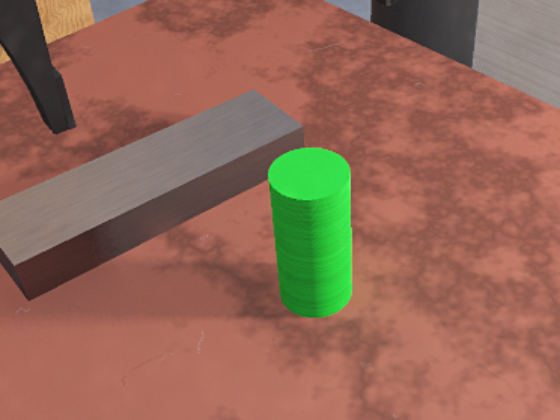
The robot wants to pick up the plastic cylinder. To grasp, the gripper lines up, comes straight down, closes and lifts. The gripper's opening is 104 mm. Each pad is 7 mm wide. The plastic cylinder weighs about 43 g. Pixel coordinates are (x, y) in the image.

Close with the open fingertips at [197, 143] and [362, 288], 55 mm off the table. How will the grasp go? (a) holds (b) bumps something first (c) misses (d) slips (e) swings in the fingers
d
